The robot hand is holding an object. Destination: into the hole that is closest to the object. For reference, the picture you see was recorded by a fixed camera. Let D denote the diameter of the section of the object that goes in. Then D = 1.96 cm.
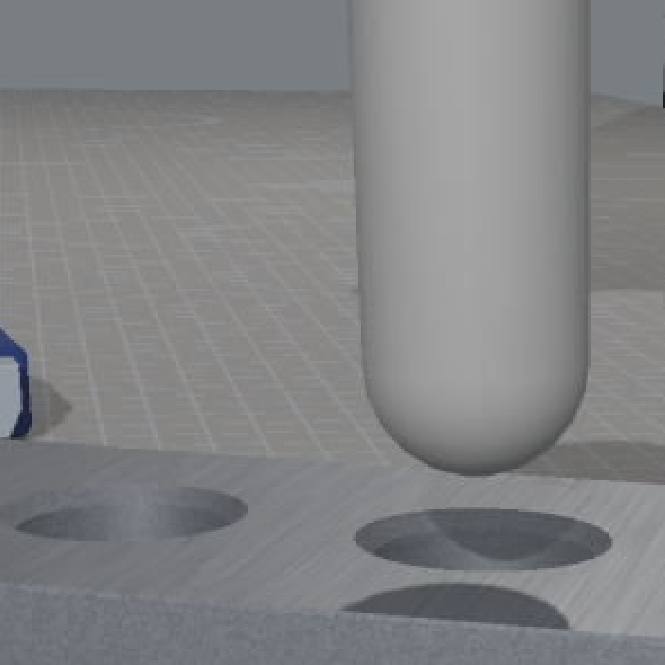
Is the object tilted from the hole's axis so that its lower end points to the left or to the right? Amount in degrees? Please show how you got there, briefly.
Lower end at (478, 471)
30 mm back along its center line: (470, 112)
If it were straight, that would be at (483, 112)
The difference has a component of 12.3 px to the left
At about 12.14 px/mm, that's 12.3 / 12.14 = 1.0 mm
Its rear end leans asin(1.0 / 30) = 2° that way, so its lower end points to the right
So: Right, 2°
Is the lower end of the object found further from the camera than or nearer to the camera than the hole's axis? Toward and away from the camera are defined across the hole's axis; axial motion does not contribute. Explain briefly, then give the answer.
Lower end at (478, 471), hole at (483, 538)
Gap along the axis ≈ 8.4 mm
Pushed straight in, it lands at (476, 565)
Its miss has a component of 27.5 px nearer to the camera
Scale that way ≈ 2.76 px/mm
Offset = 27.5 / 2.76 = 10.0 mm
So: Nearer
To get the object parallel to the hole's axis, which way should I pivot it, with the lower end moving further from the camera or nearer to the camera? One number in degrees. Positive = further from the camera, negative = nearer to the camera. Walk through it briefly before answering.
If it were straight, the object would be seen about 78° from end-on
It's seen about 77° from end-on
Its rear end leans 78 - 77 = 1° nearer to the camera, so its lower end points further from the camera
So: -1
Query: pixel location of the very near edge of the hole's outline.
(483, 566)
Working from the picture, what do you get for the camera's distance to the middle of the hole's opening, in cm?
20.2 cm
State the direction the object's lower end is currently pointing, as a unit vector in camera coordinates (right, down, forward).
[0.02, 0.93, 0.37]
